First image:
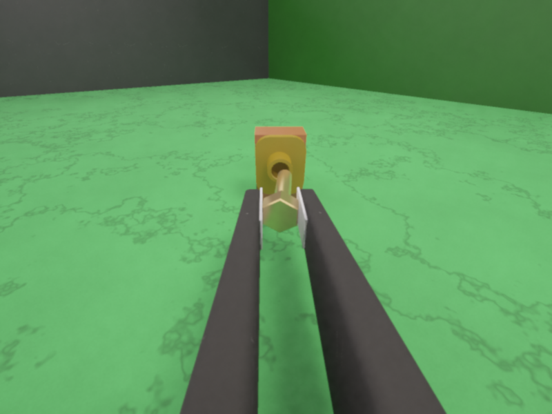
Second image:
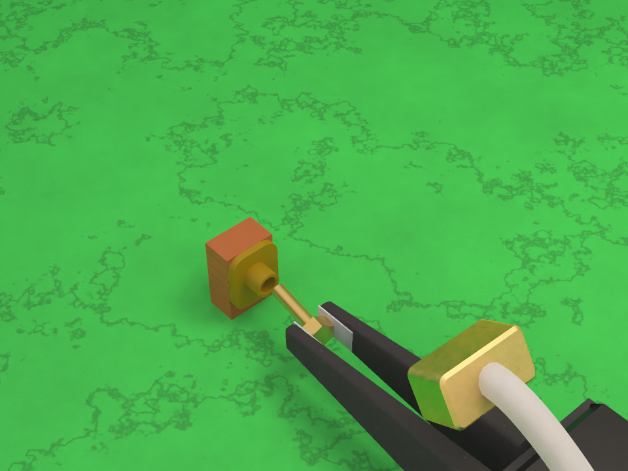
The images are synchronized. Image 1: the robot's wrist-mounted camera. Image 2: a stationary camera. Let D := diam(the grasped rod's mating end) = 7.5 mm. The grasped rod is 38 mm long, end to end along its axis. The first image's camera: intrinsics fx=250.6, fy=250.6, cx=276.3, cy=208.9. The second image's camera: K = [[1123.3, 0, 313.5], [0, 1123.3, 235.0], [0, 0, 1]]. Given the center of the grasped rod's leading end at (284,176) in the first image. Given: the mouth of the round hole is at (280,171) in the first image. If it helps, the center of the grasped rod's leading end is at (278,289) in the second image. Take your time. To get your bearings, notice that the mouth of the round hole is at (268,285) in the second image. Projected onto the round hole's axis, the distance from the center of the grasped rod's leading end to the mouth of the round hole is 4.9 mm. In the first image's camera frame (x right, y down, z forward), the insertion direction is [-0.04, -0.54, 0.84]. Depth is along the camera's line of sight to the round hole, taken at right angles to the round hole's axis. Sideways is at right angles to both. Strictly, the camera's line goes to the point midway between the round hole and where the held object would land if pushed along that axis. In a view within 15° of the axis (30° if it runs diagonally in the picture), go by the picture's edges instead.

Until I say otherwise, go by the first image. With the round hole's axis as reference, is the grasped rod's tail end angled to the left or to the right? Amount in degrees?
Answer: left, 7.0°

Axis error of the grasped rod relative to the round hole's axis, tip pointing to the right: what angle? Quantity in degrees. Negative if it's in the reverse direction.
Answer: 7.0

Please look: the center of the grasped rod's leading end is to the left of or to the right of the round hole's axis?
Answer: right

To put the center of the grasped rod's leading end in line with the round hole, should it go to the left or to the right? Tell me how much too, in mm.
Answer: left, 2.0 mm

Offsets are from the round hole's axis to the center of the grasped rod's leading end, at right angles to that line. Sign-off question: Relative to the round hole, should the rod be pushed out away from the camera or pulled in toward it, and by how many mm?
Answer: In toward the camera, 1.1 mm

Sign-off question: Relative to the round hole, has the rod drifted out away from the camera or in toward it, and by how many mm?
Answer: Out away from the camera, 1.1 mm
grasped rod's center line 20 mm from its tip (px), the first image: (282,195)
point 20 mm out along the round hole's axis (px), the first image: (282,188)
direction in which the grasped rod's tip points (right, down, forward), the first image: [0.08, -0.54, 0.84]
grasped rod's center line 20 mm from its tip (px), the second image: (300,314)
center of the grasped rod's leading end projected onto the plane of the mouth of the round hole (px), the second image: (272,284)
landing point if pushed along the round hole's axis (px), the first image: (284,172)
